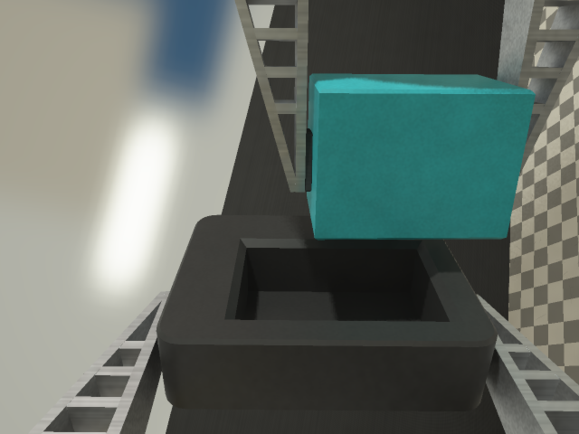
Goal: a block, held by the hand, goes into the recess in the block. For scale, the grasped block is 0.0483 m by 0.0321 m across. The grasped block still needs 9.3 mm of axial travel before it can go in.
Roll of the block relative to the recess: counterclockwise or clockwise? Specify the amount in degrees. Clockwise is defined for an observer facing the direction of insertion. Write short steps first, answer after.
Across its leading end, its midline runs from [312, 216] to [477, 215]
Matched to the recess, that would run from [312, 215] to [478, 216]
So it's rolled about 2° counterclockwise
=> Counterclockwise, 2°

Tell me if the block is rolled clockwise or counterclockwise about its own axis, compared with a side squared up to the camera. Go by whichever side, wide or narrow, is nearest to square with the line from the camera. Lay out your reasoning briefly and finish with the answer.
Across its leading end, its midline runs from [312, 216] to [477, 215]
Square to the camera, that would run from [314, 208] to [483, 224]
So it's rolled about 15° counterclockwise
=> Counterclockwise

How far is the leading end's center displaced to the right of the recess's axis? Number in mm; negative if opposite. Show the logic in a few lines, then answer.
Leading end at [395, 216], recess at [336, 274]
Gap along the axis ≈ 9.3 mm
Pushed straight in, it lands at [392, 244]
Its miss has a component of 52.3 px right
Scale that way ≈ 3.69 px/mm
Offset = 52.3 / 3.69 = 14.2 mm
=> 14.2

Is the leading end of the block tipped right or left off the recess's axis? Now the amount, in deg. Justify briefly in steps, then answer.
Leading end at [395, 216]
30 mm back along its center line: [406, 108]
If it were straight, that would be at [408, 110]
The difference has a component of 1.5 px left
At about 4.01 px/mm, that's 1.5 / 4.01 = 0.4 mm
Its tail end leans asin(0.4 / 30) = 1° that way, so its leading end points right
=> Right, 1°

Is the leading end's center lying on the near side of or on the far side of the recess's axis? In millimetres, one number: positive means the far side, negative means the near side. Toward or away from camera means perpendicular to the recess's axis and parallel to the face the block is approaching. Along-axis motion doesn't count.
18.7

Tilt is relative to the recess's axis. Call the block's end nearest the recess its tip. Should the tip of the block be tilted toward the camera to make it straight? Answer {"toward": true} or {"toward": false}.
{"toward": false}

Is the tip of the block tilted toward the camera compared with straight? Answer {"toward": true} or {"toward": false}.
{"toward": true}
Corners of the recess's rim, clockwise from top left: [246, 241], [417, 243], [452, 316], [234, 314]
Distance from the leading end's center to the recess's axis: 23.5 mm
